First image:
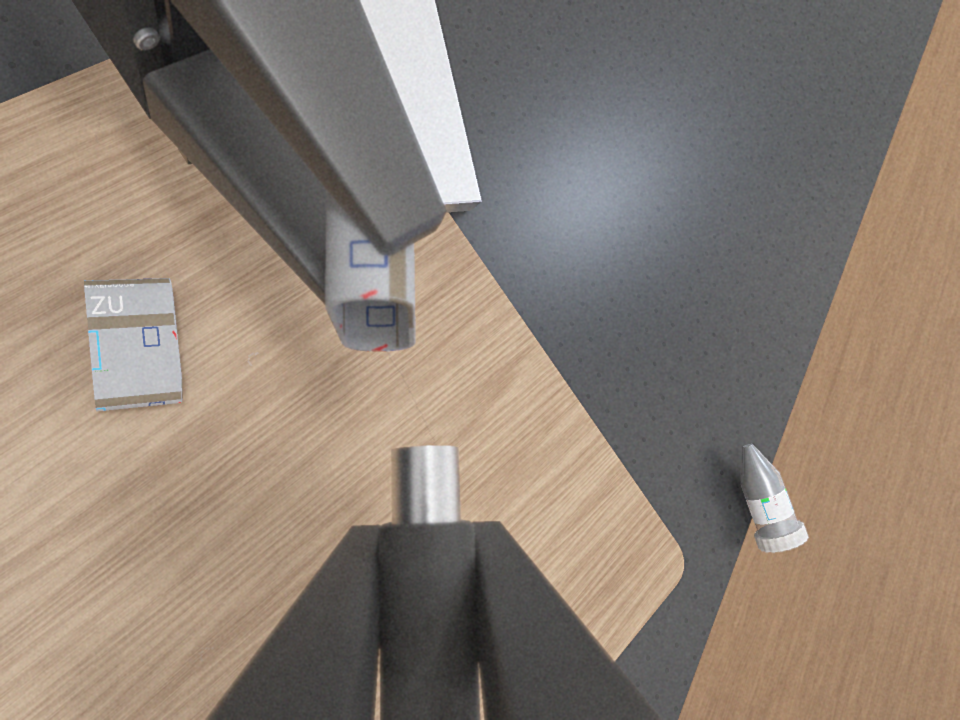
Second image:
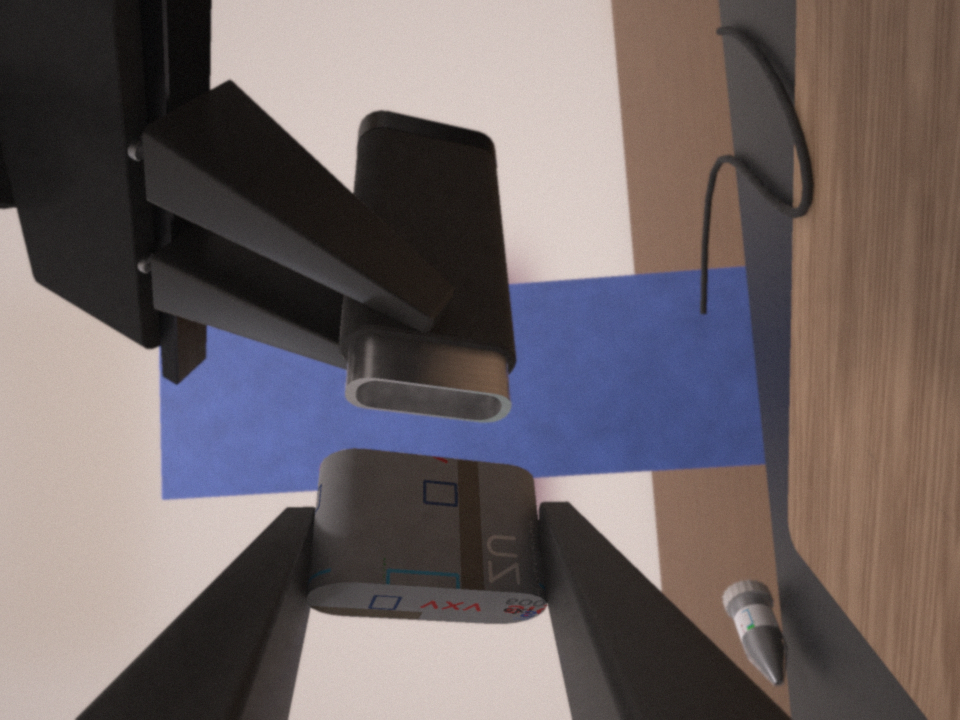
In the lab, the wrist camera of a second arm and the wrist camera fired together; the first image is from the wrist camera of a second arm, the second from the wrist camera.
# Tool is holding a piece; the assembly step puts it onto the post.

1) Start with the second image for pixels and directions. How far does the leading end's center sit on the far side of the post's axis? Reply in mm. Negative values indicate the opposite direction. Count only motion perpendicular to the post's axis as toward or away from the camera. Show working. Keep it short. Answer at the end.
The second image: leading end at (429, 476), post at (429, 401)
The first image: leading end at (375, 328), post at (424, 455)
Let g be the gap along the axis, d the offset away from the second image's camera, and s the offset to the right in the second image
s ≈ -0.2 mm
In the second image it looks 13.8 mm out along the axis: 0.81 g + 0.58 d = 13.8
In the first image it looks -8.6 mm across the axis (right is positive): 0.97 d - 0.24 s = -8.6
Solving: g = 23.4 mm, d = -8.9 mm
So: -8.9
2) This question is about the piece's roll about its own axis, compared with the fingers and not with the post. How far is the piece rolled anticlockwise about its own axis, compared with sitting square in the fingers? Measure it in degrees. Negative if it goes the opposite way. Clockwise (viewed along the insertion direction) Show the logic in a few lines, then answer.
Across its leading end, its midline runs from (320, 465) to (530, 486)
Square in the fingers, that would run from (320, 477) to (535, 474)
So it's rolled about 13° clockwise
So: -13
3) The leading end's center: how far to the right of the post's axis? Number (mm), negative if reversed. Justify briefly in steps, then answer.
Leading end at (429, 476), post at (429, 401)
Gap along the axis ≈ 23.3 mm
Pushed straight on, it lands at (428, 375)
Its miss has a component of 0.9 px to the left
Scale that way ≈ 4.8 px/mm
Offset = 0.9 / 4.8 = 0.2 mm
So: -0.2
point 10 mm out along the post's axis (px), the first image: (423, 400)
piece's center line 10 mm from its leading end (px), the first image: (374, 277)
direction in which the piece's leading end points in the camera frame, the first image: [0.03, 0.98, -0.20]
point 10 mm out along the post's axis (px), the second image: (430, 441)
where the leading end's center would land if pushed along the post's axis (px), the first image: (375, 455)
